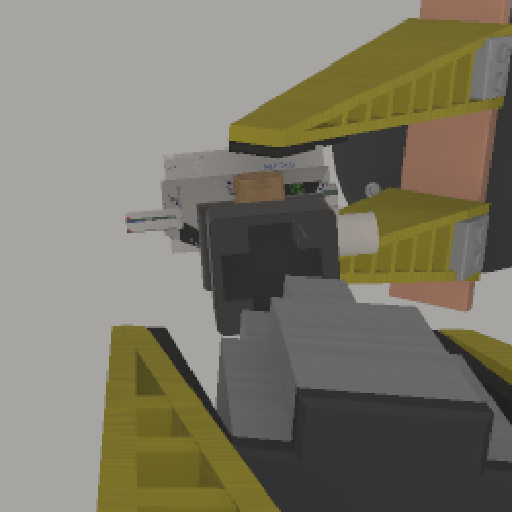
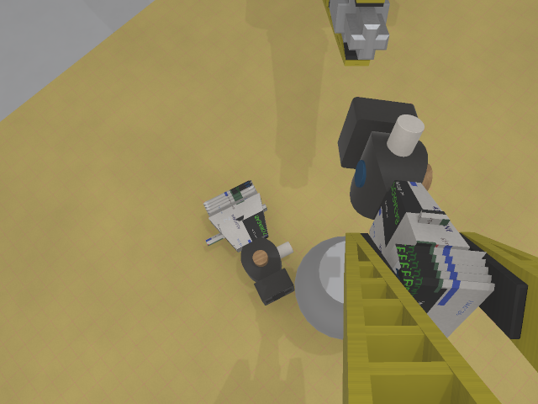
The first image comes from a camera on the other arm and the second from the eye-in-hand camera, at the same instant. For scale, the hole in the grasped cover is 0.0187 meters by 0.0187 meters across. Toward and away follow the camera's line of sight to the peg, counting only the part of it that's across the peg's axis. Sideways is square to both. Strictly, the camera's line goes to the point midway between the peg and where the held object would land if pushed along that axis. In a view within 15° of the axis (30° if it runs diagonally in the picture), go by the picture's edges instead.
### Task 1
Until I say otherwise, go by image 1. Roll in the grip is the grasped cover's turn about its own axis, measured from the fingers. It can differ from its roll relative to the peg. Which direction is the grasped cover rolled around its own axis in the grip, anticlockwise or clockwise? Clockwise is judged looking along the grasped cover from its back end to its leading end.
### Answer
clockwise
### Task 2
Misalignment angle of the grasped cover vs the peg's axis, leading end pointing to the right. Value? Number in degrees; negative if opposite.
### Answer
1
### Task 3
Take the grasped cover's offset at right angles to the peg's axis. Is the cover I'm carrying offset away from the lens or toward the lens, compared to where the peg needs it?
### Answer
It's offset away from the lens.
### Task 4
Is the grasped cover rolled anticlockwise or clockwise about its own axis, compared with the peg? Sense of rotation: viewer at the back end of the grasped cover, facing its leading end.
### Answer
clockwise
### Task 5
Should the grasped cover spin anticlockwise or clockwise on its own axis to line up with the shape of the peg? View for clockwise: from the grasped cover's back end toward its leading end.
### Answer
anticlockwise
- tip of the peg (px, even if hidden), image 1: (307, 338)
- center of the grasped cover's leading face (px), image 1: (275, 274)
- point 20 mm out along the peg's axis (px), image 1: (292, 294)
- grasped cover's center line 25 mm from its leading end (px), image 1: (262, 242)
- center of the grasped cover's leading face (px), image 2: (374, 124)
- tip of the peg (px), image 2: (369, 44)
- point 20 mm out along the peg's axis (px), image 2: (376, 68)
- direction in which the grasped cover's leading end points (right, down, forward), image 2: [0.00, -0.75, 0.66]
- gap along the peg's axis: 60.4 mm
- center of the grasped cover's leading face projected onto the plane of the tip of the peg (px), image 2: (352, 40)
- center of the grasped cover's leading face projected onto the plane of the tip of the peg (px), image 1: (315, 397)
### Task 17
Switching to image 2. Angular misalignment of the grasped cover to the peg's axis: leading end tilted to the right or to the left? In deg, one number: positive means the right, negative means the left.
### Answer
1
